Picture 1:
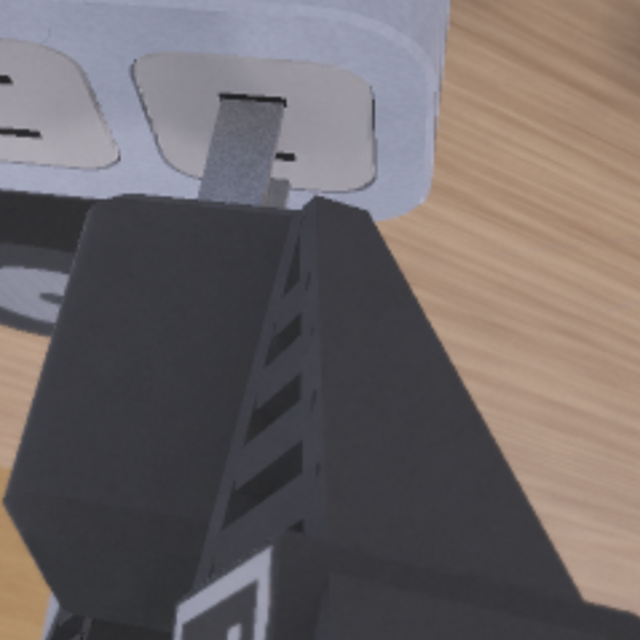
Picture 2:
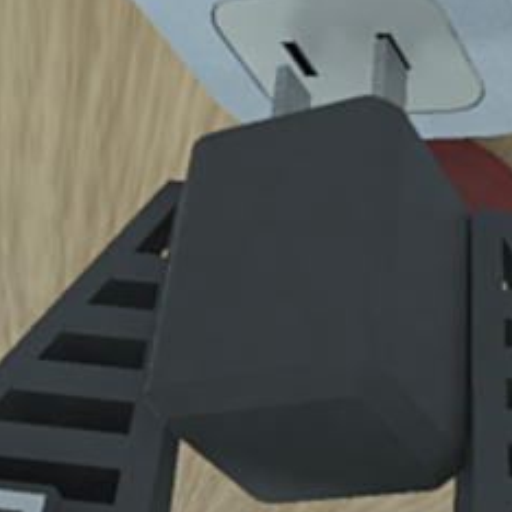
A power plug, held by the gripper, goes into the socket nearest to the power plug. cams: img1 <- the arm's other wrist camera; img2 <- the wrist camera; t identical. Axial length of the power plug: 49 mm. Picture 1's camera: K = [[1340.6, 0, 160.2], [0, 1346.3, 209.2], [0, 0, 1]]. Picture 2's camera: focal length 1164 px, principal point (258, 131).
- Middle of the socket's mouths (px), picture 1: (258, 128)
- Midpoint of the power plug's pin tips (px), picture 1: (257, 142)
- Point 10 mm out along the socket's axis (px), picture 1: (244, 216)
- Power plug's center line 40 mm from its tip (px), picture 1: (179, 499)
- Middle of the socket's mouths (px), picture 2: (345, 55)
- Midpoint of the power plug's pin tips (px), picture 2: (342, 66)
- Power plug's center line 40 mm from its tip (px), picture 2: (313, 372)
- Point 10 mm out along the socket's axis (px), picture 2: (323, 123)
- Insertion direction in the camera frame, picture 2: [0.29, -0.81, 0.50]
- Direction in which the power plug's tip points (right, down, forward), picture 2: [0.12, -0.78, 0.61]
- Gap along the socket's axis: 1.6 mm
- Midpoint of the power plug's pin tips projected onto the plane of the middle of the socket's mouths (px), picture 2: (345, 56)
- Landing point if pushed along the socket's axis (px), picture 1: (259, 128)
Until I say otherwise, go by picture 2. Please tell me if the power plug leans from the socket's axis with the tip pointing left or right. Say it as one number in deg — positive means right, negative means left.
-9.5
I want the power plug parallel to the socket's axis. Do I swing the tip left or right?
Right
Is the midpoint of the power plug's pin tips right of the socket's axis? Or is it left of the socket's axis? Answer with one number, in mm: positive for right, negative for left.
0.0
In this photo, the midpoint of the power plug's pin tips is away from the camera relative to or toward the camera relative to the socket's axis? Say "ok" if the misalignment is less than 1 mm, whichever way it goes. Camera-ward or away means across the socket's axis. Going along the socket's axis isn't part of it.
ok
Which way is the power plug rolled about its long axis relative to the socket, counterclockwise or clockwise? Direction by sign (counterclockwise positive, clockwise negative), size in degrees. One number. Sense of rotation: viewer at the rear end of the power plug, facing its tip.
0.4
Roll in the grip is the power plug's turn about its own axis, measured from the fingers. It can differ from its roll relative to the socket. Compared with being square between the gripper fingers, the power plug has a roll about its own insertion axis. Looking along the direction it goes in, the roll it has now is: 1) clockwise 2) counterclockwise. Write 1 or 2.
2
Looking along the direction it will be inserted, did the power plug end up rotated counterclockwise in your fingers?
Yes
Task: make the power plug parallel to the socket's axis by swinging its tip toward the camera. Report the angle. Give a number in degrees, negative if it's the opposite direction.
7.5
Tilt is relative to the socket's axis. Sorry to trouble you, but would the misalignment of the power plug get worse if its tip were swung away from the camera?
Yes
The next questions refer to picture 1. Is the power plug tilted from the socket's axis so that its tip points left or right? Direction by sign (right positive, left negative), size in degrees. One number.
2.5
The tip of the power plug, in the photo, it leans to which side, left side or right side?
right
